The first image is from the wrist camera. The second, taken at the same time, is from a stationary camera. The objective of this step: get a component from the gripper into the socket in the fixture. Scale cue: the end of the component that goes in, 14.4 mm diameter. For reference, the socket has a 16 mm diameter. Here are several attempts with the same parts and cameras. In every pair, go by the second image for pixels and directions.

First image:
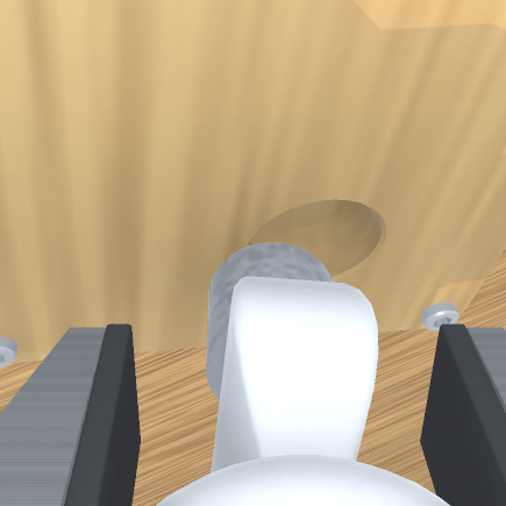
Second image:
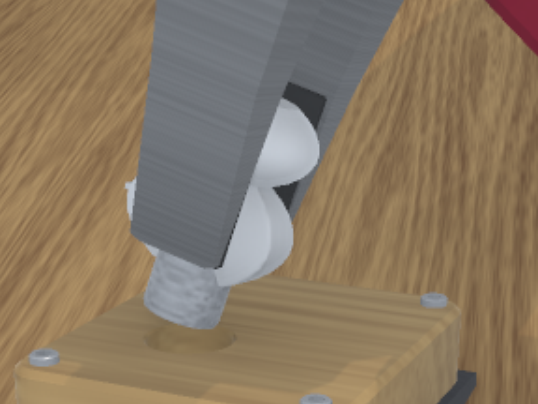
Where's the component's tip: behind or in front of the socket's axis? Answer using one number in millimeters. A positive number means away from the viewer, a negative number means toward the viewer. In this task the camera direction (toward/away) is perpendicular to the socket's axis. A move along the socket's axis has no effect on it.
+6.8

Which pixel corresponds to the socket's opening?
x=189, y=338

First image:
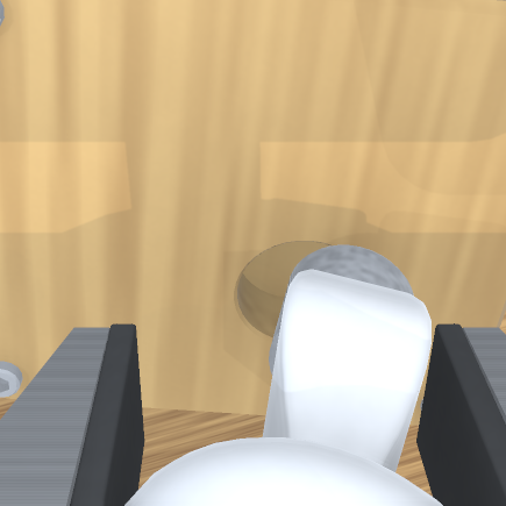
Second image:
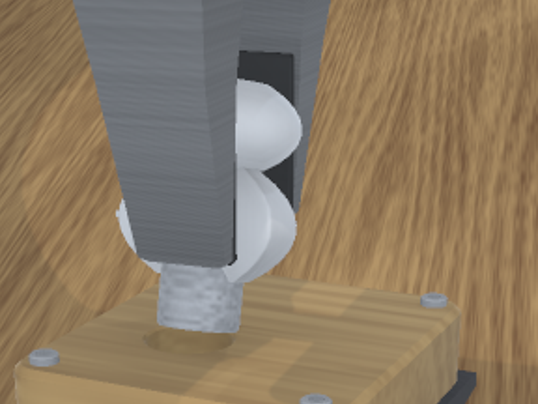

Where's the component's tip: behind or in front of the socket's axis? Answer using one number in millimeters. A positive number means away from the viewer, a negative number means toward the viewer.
-6.2

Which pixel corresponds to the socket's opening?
x=189, y=338
